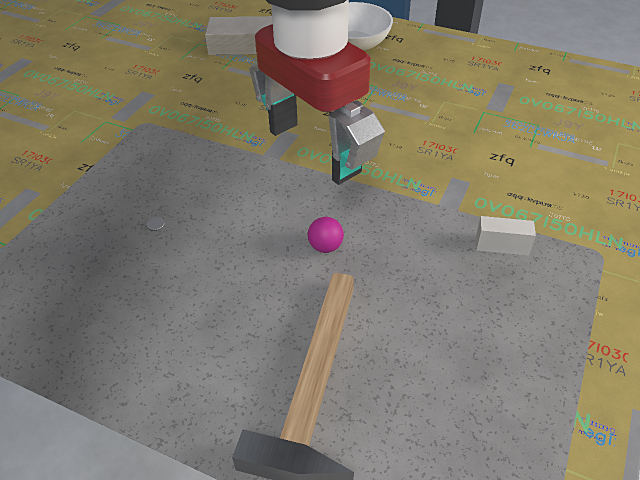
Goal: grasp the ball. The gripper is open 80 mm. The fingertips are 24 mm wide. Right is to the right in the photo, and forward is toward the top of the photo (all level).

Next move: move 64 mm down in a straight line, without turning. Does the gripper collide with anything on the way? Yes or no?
No
